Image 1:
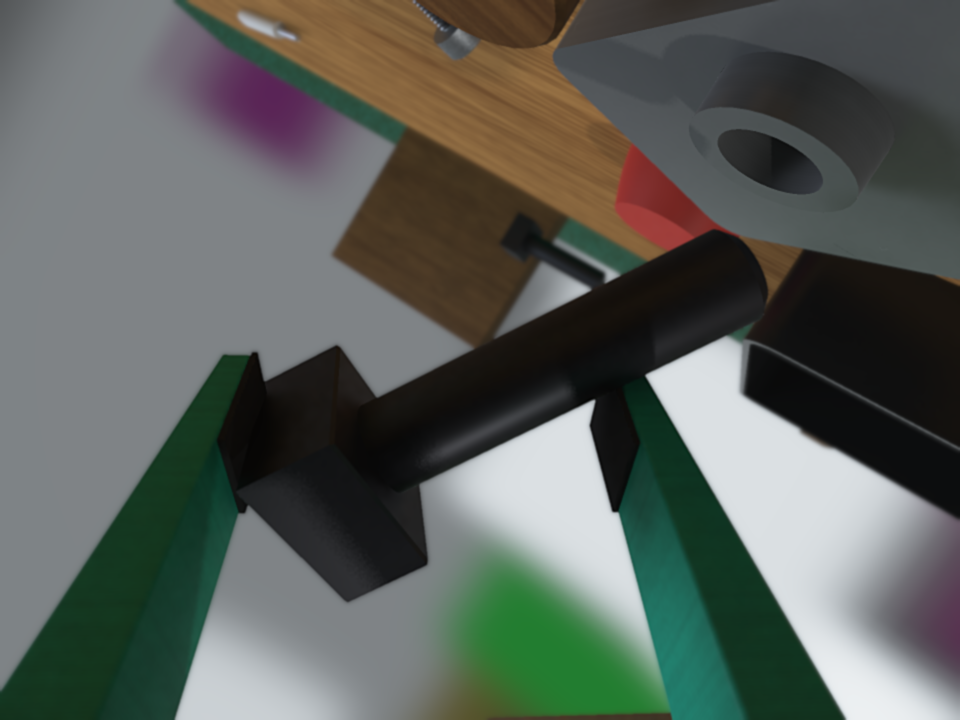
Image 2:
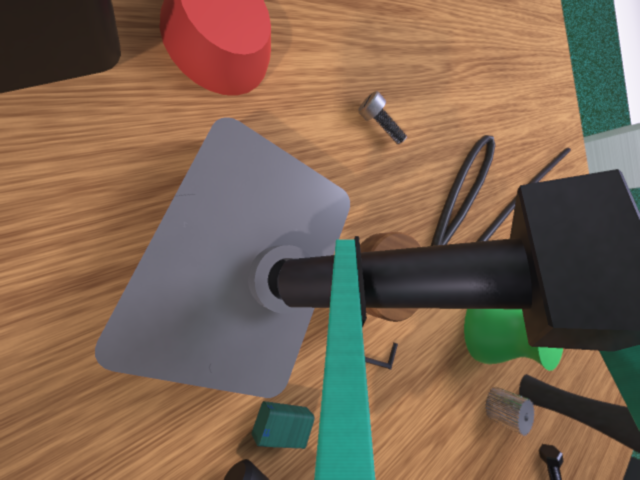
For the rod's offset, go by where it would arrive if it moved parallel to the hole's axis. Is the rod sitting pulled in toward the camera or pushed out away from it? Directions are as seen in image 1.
Pushed out away from the camera, 2.6 mm.
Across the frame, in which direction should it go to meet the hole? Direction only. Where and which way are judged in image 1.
left
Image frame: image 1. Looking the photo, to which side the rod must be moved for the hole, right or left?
Left
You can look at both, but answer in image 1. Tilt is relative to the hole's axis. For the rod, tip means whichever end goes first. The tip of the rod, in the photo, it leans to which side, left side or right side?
right
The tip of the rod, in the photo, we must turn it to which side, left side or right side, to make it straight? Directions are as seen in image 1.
left
